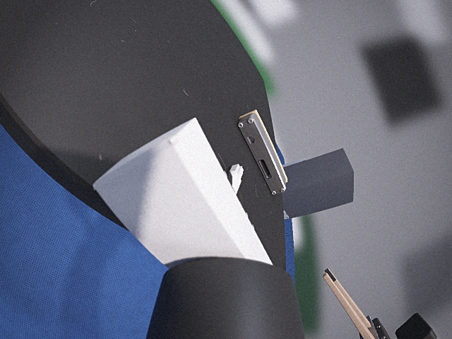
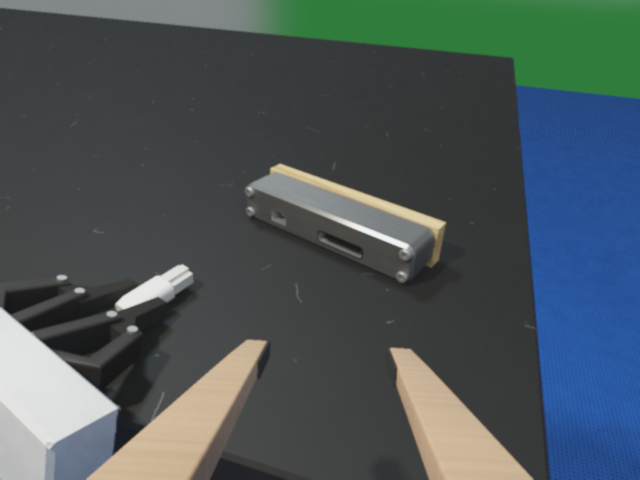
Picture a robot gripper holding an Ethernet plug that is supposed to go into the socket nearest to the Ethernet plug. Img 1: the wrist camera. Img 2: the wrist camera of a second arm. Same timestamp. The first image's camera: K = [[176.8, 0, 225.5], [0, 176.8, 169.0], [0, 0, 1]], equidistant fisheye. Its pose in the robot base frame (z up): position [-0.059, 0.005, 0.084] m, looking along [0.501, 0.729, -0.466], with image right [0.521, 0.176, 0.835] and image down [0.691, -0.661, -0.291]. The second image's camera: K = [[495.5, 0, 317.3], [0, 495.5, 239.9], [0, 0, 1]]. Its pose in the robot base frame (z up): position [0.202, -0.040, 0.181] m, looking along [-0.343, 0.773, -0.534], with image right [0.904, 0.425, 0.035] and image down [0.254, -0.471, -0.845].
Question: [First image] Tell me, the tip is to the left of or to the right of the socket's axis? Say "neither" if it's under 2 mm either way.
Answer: neither
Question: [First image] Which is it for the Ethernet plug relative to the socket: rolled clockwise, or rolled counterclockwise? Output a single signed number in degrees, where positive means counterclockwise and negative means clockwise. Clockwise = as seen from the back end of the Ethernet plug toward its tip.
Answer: -4
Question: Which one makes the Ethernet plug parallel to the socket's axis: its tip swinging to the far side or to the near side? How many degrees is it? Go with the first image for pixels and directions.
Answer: 2 deg to the far side
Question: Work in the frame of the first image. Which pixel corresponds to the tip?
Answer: (237, 169)
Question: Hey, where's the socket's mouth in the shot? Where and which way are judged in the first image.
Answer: (251, 140)
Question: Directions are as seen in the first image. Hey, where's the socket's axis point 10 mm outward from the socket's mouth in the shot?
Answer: (249, 142)
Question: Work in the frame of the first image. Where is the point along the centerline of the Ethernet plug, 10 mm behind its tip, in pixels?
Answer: (235, 174)
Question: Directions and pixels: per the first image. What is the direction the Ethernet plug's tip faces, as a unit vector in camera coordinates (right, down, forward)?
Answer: [0.29, -0.54, 0.79]
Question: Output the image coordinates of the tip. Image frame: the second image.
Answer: (186, 273)
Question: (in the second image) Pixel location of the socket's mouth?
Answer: (278, 218)
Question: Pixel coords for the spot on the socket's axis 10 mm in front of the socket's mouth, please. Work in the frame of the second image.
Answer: (269, 224)
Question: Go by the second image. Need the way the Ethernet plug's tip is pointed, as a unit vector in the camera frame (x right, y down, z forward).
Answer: [0.58, -0.44, 0.68]
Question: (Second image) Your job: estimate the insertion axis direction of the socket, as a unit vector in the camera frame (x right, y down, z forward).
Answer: [0.60, -0.41, 0.69]
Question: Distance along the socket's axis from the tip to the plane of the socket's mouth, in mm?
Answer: 82.0 mm
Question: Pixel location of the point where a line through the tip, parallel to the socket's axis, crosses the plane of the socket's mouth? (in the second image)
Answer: (278, 219)
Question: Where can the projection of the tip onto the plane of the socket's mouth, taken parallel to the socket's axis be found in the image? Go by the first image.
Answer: (250, 140)
